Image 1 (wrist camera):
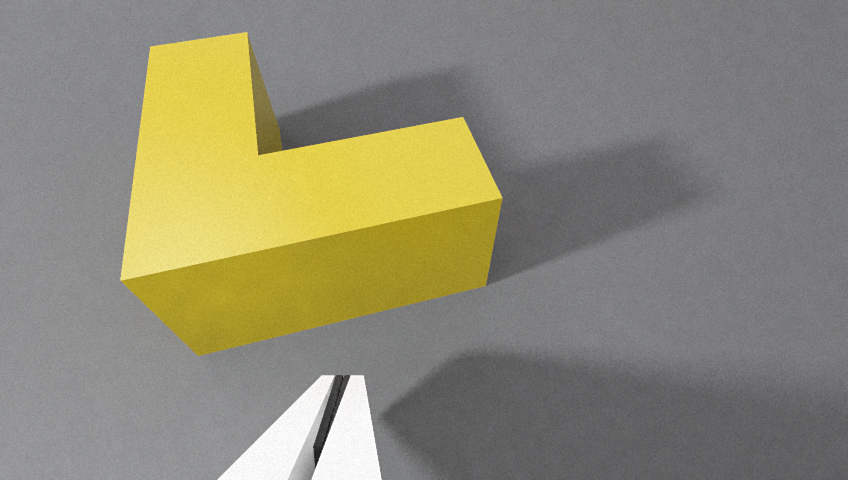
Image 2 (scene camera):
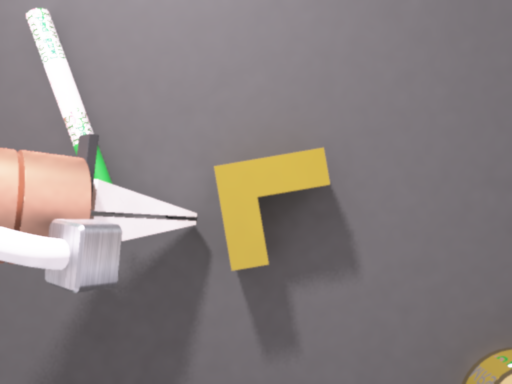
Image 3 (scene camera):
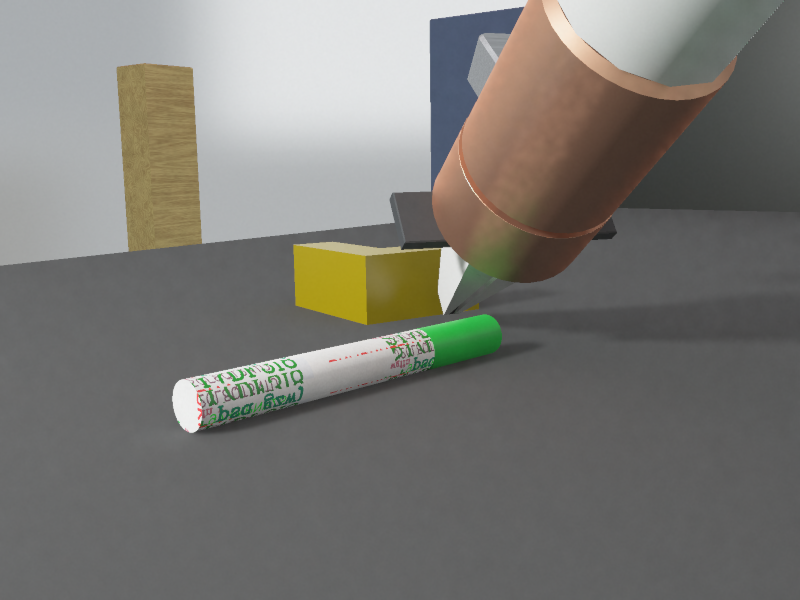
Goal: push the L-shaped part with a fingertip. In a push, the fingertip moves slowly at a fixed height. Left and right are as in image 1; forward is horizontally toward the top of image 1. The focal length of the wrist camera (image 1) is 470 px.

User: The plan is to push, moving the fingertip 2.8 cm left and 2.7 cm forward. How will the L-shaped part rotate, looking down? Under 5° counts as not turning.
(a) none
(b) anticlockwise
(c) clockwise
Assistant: c

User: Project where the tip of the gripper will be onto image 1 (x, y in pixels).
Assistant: (235, 284)
